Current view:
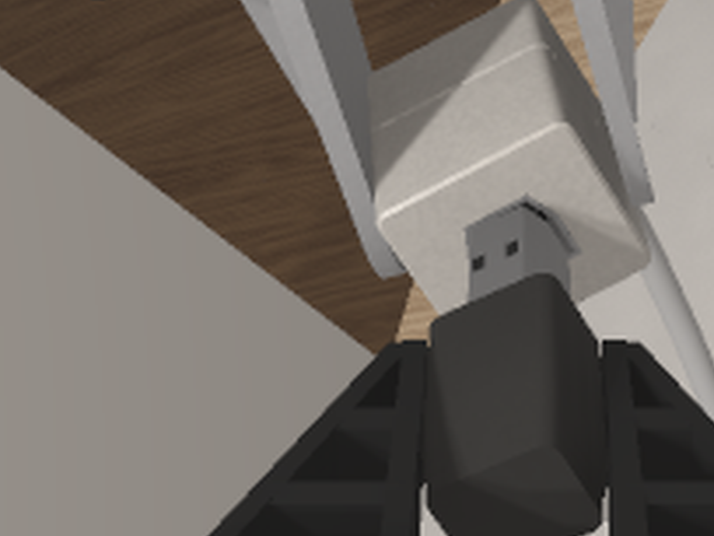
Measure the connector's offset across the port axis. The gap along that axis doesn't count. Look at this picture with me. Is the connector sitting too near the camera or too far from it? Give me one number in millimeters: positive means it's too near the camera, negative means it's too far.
+1.5 mm

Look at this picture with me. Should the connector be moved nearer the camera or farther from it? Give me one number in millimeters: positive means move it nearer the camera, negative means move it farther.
-1.5 mm

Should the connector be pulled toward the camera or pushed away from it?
pushed

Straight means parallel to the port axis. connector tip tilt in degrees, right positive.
7

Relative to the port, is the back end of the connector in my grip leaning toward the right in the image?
No

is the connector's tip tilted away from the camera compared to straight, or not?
yes

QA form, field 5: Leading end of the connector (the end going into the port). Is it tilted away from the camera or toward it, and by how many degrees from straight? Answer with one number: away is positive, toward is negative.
2°
